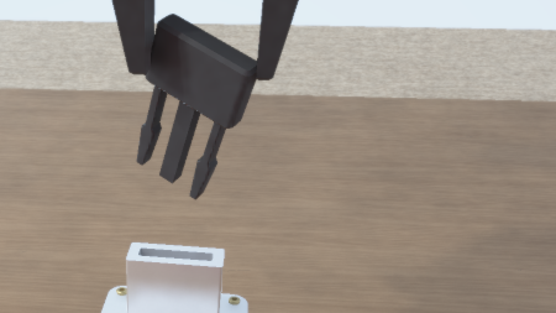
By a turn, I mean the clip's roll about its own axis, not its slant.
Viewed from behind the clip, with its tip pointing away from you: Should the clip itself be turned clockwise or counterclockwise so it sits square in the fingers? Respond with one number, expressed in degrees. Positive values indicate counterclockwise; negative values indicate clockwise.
27
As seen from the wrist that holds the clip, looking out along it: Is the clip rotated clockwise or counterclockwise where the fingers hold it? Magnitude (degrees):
clockwise, 27 deg
